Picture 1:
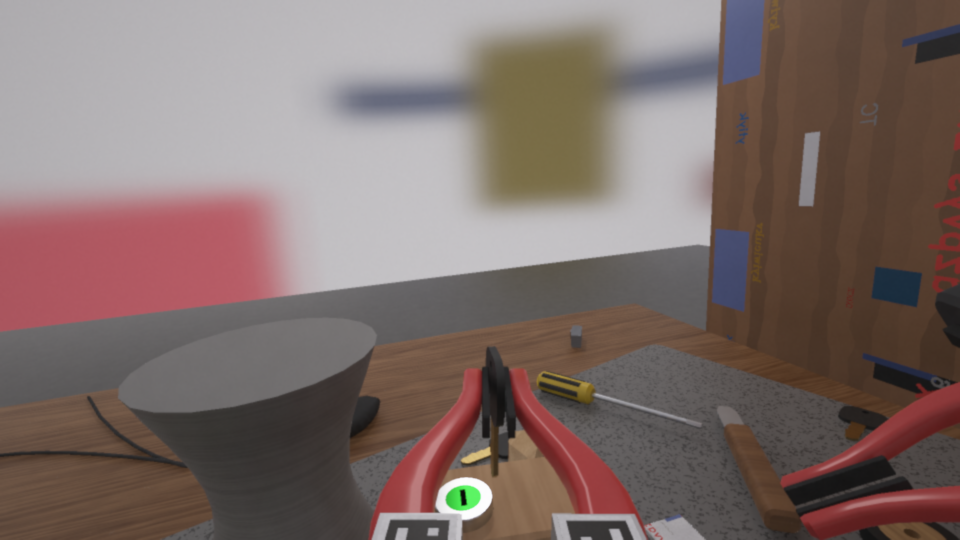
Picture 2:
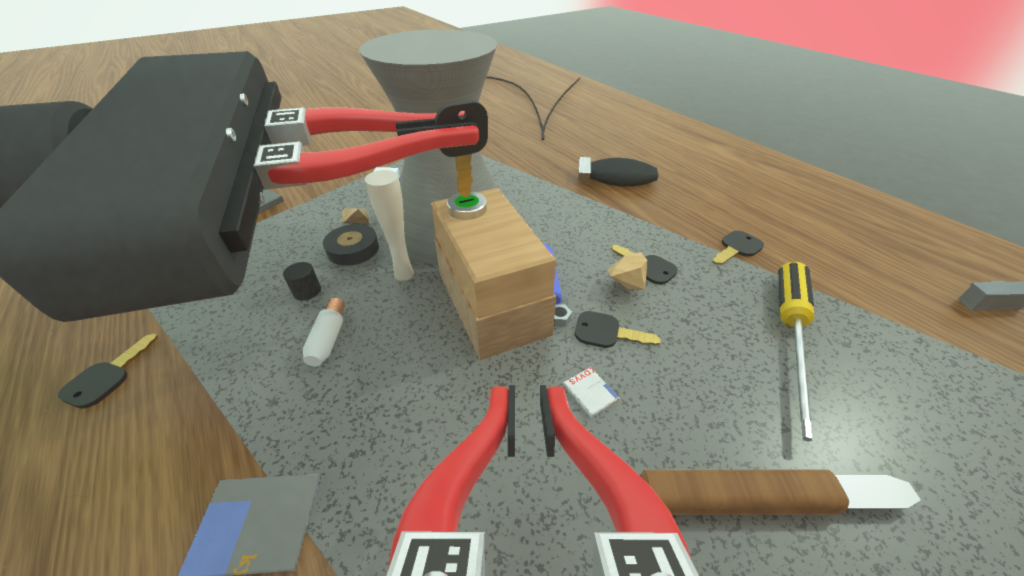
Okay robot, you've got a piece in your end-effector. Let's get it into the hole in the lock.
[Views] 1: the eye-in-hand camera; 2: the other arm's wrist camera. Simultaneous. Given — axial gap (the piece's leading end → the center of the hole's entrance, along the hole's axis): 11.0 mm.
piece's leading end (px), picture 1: (493, 475)
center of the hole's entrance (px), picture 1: (463, 497)
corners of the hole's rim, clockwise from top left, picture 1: (459, 489), (465, 488), (467, 505), (461, 506)
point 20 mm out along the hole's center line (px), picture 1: (459, 453)
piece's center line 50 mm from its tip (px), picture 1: (494, 355)
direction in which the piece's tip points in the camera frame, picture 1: [0.00, 0.98, 0.18]
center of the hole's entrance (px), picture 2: (466, 200)
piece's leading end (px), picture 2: (466, 195)
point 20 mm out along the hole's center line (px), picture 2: (463, 169)
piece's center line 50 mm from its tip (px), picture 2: (460, 105)
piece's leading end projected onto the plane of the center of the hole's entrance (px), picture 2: (467, 212)
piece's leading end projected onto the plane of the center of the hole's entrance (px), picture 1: (495, 499)
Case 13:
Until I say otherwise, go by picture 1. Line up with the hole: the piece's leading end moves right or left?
left
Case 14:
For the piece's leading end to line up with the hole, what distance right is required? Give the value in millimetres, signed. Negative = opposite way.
-12.8
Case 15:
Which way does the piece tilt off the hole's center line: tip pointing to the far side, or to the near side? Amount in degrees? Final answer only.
near side, 1°
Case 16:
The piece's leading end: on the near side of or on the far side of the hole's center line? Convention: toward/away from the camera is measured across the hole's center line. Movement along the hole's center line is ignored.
near side
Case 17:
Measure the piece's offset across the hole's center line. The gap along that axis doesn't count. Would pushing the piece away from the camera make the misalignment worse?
No
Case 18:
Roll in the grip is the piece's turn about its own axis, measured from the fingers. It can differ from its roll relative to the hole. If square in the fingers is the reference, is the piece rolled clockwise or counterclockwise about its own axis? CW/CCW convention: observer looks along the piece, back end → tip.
counterclockwise
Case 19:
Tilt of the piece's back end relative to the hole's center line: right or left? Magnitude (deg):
right, 4°
